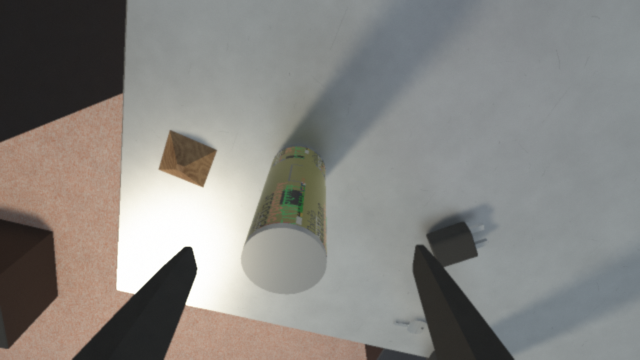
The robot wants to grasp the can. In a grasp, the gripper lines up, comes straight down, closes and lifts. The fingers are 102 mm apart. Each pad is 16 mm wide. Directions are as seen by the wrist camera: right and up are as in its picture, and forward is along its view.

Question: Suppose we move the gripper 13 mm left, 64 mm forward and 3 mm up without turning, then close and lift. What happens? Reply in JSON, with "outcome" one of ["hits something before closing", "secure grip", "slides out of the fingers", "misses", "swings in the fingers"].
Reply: {"outcome": "secure grip"}
